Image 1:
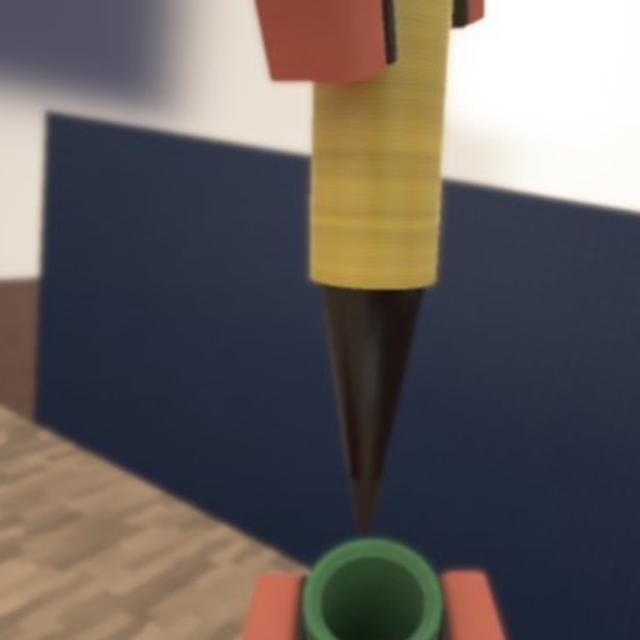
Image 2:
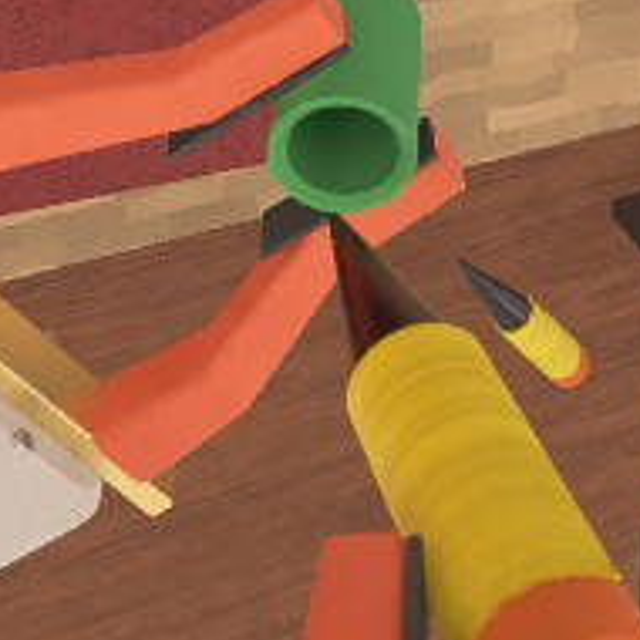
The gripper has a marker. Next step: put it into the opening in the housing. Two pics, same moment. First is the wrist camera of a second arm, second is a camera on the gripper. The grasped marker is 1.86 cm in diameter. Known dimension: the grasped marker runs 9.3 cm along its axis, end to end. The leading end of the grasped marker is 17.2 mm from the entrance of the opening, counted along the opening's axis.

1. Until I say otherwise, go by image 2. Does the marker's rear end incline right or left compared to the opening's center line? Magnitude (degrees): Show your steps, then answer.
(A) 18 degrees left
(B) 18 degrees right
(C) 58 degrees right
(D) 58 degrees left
Leading end at x=333, y=217
50 mm back along its center line: x=437, y=423
If it were straight, that would be at x=303, y=489
The difference has a component of 125.3 px right
At about 8.23 px/mm, that's 125.3 / 8.23 = 15.2 mm
Its rear end leans asin(15.2 / 50) = 18° that way, so its leading end points left
Final answer: B
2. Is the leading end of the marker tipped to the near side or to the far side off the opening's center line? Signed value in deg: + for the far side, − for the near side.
12
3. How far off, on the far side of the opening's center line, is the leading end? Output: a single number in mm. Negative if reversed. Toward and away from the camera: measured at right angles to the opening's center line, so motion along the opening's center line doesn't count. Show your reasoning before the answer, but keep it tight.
Image 2: leading end at x=333, y=217, opening at x=342, y=157
Image 1: leading end at x=363, y=531, opening at x=372, y=596
Let g be the gap along the axis, d the offset away from image 2's camera, and s the offset to the right in image 2
s ≈ -0.3 mm
In image 2 it looks 9.4 mm out along the axis: 0.63 g + 0.78 d = 9.4
In image 1 it looks 10.0 mm out along the axis: 0.54 g - 0.52 d + 0.67 s = 10.0
Solving: g = 17.2 mm, d = -1.8 mm
Final answer: -1.8
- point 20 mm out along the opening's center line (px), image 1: x=373, y=525
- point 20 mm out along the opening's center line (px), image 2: x=333, y=238
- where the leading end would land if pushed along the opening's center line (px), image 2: x=341, y=148
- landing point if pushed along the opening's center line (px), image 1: x=363, y=592
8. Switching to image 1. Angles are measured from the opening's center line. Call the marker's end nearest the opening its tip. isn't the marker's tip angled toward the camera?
yes
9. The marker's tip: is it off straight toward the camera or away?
Toward, by 21°.
